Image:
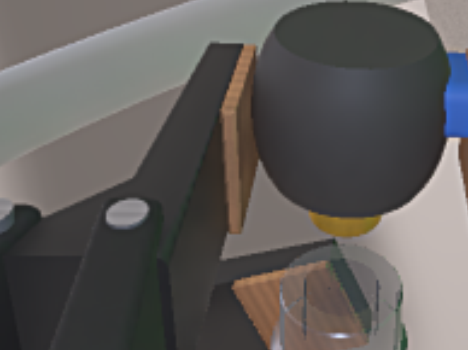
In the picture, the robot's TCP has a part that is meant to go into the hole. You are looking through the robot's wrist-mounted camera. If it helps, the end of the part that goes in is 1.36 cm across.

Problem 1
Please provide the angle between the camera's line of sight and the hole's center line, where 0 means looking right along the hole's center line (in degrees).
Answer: 46°
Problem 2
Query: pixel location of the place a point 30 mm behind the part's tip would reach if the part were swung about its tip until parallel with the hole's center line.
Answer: (350, 68)
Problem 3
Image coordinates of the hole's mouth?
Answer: (341, 285)
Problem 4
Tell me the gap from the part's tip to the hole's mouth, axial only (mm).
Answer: 12 mm
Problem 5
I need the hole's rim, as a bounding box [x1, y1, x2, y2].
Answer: [303, 258, 379, 315]
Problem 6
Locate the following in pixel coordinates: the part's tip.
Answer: (345, 213)
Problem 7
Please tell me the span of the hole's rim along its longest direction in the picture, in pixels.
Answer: 76 px
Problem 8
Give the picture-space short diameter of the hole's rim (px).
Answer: 57 px
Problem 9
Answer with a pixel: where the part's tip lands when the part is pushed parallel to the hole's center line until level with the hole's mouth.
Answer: (343, 267)
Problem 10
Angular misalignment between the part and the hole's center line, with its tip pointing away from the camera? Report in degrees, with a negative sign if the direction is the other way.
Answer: -1
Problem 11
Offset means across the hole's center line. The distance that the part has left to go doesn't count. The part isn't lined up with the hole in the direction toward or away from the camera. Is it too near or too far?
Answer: Too far
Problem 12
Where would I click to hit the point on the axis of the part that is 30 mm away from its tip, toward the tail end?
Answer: (354, 67)
